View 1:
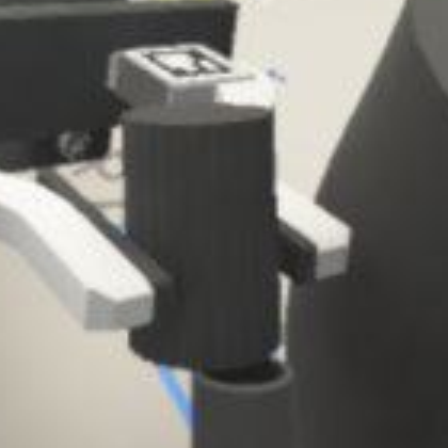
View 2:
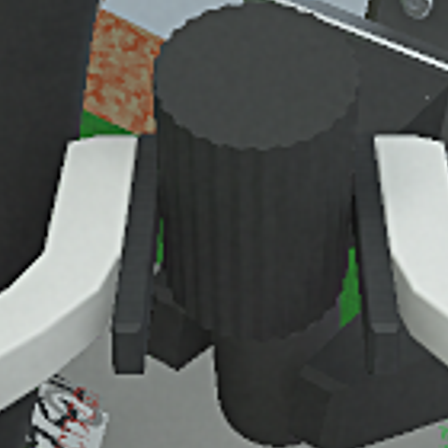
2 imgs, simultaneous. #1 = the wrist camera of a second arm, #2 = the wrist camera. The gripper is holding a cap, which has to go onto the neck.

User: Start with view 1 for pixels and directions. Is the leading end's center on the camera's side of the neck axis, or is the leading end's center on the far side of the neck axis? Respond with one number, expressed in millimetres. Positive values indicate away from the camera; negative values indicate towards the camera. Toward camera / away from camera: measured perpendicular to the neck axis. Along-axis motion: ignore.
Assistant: 7
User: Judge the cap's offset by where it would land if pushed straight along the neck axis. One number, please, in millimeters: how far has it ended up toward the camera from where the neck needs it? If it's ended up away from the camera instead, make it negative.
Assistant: -7 mm
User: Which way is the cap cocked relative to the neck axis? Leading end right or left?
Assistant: right
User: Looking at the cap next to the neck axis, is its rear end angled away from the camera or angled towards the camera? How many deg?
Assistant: towards, 2°
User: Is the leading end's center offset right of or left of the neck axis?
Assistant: left
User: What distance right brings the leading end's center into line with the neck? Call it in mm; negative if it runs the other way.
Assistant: 4
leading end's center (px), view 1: [205, 340]
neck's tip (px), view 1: [242, 369]
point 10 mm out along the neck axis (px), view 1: [241, 268]
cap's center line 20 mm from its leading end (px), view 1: [198, 154]
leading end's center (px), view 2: [256, 262]
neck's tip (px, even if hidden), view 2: [266, 197]
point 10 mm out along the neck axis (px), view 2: [262, 127]
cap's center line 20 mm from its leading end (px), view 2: [256, 110]
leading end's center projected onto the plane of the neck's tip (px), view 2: [256, 266]
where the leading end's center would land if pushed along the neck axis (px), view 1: [205, 345]
